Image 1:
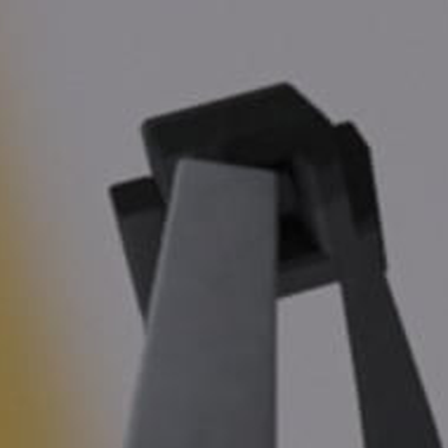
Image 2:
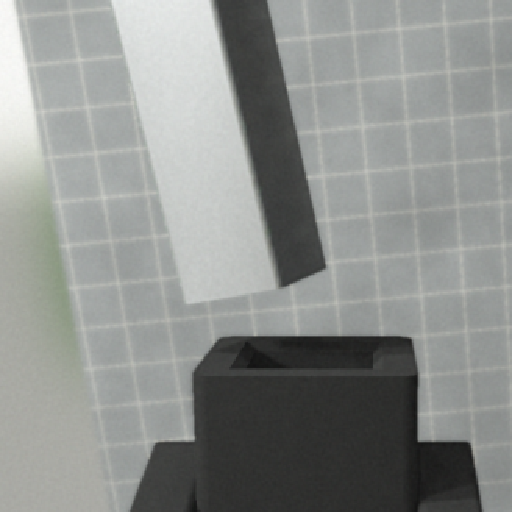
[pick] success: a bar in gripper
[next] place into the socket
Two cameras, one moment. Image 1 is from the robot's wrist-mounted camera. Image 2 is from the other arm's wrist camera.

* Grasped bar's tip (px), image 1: x=221, y=213
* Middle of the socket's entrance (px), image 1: x=264, y=218
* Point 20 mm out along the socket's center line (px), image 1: x=291, y=254
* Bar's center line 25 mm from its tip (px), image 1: x=216, y=268
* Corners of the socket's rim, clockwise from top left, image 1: x=202, y=183, x=303, y=155, x=324, y=252, x=226, y=280
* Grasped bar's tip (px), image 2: x=257, y=286
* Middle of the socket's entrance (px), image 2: x=310, y=354
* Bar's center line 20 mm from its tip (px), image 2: x=222, y=136
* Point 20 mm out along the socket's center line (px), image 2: x=308, y=199
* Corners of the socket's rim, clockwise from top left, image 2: x=254, y=342, x=373, y=342, x=373, y=366, x=240, y=366
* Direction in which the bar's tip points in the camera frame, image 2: [0.21, 0.96, 0.20]
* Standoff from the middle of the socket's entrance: 8 mm
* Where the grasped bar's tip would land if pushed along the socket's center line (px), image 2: x=258, y=346
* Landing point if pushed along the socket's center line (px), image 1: x=212, y=199
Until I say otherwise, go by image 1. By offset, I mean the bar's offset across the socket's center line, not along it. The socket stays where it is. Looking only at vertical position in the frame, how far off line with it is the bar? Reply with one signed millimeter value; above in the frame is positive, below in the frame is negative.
+4 mm
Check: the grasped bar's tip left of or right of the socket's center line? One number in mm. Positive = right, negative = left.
-8
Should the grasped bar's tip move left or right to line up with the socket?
Right
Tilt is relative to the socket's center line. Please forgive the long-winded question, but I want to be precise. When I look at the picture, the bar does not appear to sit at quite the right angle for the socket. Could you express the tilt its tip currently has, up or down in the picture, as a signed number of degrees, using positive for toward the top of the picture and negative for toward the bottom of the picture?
+2°
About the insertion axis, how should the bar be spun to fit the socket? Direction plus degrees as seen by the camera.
CCW 21°
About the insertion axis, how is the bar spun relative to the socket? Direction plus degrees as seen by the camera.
CW 21°
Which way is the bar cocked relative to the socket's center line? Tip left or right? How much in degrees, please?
12 degrees right
